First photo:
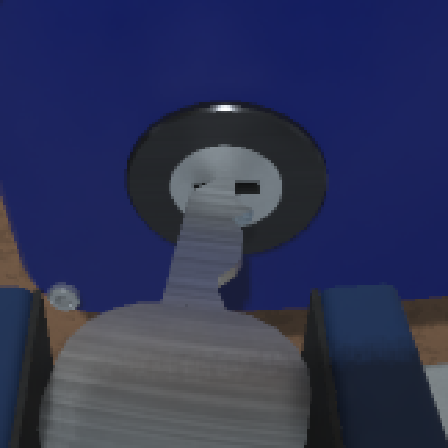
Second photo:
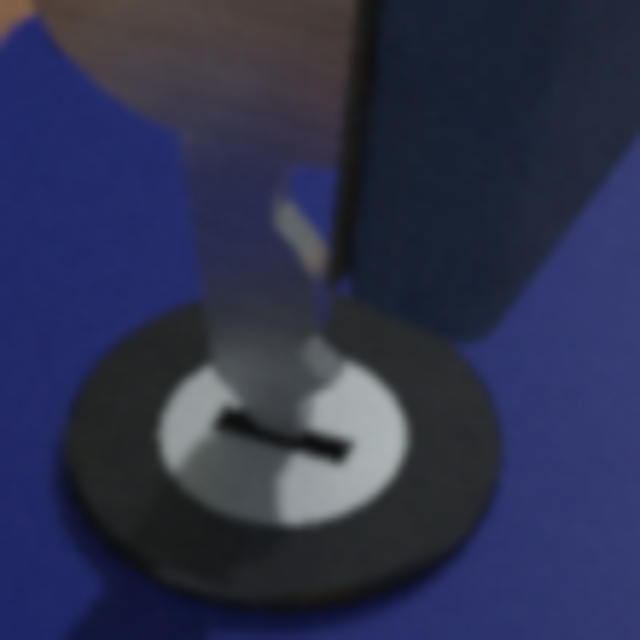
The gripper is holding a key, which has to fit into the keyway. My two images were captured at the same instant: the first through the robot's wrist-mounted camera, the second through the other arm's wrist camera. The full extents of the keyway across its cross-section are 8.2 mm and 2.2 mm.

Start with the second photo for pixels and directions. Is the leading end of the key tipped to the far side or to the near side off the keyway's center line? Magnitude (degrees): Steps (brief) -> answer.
Leading end at (287, 422)
20 mm back along its center line: (252, 148)
If it were straight, that would be at (288, 156)
The difference has a component of 9.5 px to the far side
At about 12.72 px/mm, that's 9.5 / 12.72 = 0.7 mm
Its tail end leans asin(0.7 / 20) = 2° that way, so its leading end points to the near side
Final answer: near side, 2°

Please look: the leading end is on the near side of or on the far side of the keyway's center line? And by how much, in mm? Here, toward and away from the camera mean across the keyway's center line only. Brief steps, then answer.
The second photo: leading end at (287, 422), keyway at (282, 435)
The first photo: leading end at (225, 185), keyway at (226, 188)
Let g be the gap along the axis, d the offset away from the second photo's camera, and s the offset to the right in the second photo
s ≈ 0.3 mm
In the second photo it looks 0.7 mm out along the axis: 0.7 g + 0.71 d = 0.7
In the first photo it looks -0.4 mm out along the axis: 0.67 g - 0.65 d - 0.36 s = -0.4
Solving: g = 0.3 mm, d = 0.7 mm
Final answer: far side, 0.7 mm

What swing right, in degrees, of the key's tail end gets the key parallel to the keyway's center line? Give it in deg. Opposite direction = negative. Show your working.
Leading end at (287, 422)
20 mm back along its center line: (252, 148)
If it were straight, that would be at (288, 156)
The difference has a component of 36.9 px left
At about 18.66 px/mm, that's 36.9 / 18.66 = 2.0 mm
Its tail end leans asin(2.0 / 20) = 6° that way, so its leading end points right
Final answer: 6

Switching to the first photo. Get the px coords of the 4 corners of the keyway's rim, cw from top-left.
(192, 183), (258, 180), (260, 192), (194, 196)

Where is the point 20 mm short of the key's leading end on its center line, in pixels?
(199, 307)

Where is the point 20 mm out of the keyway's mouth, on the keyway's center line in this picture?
(220, 310)

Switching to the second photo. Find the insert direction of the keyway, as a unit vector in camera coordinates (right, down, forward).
[0.00, 0.60, 0.80]

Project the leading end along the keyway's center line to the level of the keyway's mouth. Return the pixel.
(287, 426)

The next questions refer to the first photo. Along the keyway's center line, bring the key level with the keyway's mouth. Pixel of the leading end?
(225, 183)

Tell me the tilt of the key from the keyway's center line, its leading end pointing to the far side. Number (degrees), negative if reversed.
-1

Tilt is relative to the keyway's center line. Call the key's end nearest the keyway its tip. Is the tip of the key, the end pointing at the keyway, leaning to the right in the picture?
Yes

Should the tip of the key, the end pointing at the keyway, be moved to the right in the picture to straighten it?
No

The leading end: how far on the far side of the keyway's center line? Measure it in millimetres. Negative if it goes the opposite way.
-0.8

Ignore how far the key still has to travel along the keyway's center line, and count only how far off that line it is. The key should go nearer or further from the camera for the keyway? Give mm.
Further, 0.8 mm.
